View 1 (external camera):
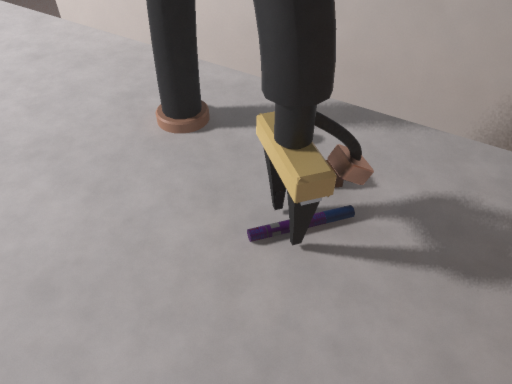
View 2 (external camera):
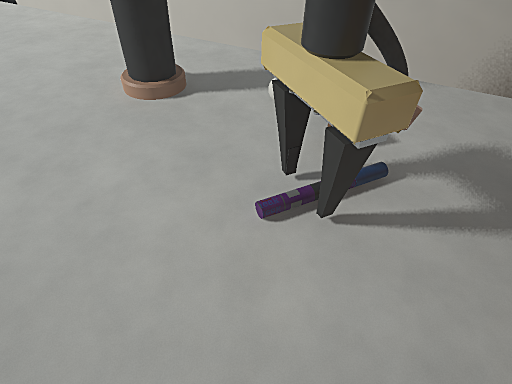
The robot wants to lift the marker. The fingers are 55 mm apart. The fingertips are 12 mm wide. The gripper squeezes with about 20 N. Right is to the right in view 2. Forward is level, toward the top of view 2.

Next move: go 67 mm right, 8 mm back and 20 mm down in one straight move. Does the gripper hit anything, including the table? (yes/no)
yes
